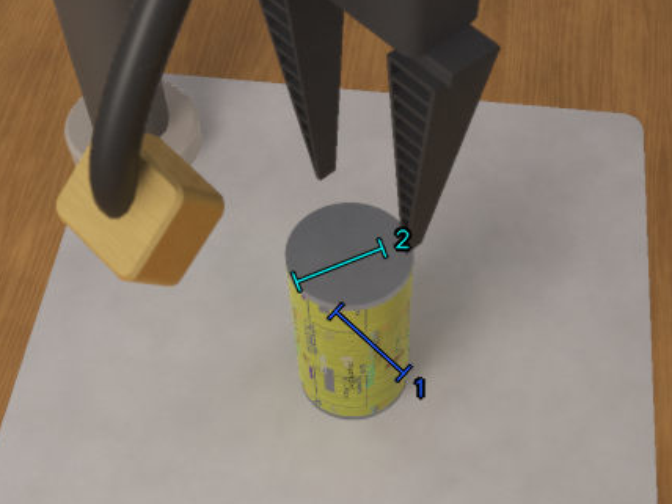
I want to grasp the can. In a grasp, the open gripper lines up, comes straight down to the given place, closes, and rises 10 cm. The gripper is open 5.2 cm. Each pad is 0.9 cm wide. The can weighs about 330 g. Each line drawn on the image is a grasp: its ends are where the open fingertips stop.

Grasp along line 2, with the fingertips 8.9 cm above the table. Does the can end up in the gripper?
No.
